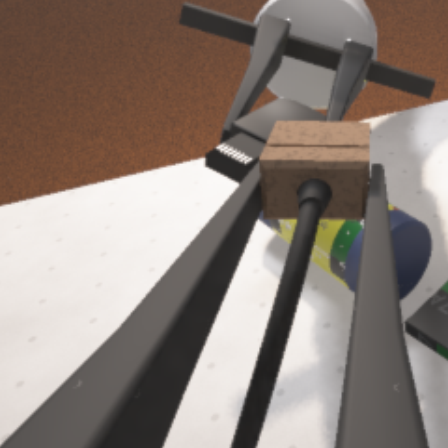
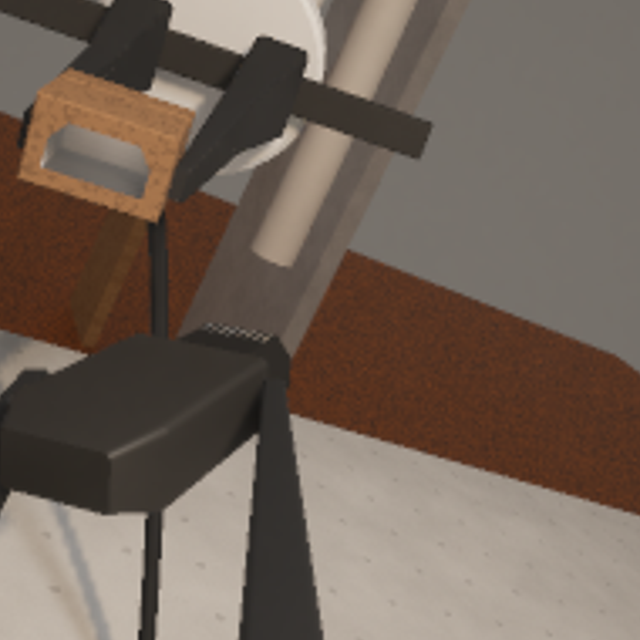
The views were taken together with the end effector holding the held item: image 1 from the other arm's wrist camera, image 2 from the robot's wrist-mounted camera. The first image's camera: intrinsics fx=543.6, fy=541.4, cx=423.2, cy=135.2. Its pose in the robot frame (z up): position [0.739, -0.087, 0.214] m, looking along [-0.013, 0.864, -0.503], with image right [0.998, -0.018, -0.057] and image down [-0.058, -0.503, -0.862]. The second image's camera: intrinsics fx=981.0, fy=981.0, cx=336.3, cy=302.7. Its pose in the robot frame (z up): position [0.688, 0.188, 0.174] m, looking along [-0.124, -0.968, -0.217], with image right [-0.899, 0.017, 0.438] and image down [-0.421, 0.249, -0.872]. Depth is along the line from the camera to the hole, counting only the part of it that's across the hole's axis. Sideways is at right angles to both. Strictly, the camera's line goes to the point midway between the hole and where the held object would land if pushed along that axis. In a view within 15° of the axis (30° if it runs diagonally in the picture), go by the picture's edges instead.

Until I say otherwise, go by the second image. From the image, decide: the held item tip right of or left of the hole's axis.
Right

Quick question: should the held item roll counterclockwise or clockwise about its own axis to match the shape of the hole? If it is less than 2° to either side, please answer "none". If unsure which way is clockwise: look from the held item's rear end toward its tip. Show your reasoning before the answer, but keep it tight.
Across its tip, its midline runs from (241, 377) to (243, 328)
Matched to the hole, that would run from (234, 375) to (250, 330)
So it's rolled about 16° counterclockwise
Final answer: Clockwise

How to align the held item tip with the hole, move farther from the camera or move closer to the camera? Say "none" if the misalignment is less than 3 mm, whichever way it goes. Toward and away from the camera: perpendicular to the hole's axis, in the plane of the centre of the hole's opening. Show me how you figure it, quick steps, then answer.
The second image: tip at (242, 353), hole at (97, 159)
The first image: tip at (227, 167), hole at (324, 147)
Let g be the gap along the axis, d the offset away from the second image's camera, and s the offset to the right in the second image
s ≈ 31.1 mm
In the second image it looks 9.1 mm out along the axis: 0.31 g + 0.9 d - 0.29 s = 9.1
In the first image it looks -11.3 mm out along the axis: 0.42 g - 0.87 d - 0.25 s = -11.3
Solving: g = 19.4 mm, d = 13.4 mm
Final answer: Closer

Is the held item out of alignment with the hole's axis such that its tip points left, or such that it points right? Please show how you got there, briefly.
Tip at (242, 353)
30 mm back along its center line: (135, 419)
If it were straight, that would be at (227, 458)
The difference has a component of 97.4 px left
At about 8.24 px/mm, that's 97.4 / 8.24 = 11.8 mm
Its rear end leans asin(11.8 / 30) = 23° that way, so its tip points right
Final answer: Right
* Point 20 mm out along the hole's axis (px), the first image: (330, 118)
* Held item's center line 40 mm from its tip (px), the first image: (298, 121)
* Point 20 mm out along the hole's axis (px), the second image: (69, 194)
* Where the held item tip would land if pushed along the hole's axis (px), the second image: (249, 304)
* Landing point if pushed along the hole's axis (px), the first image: (208, 200)

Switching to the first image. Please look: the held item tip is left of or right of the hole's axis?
Left
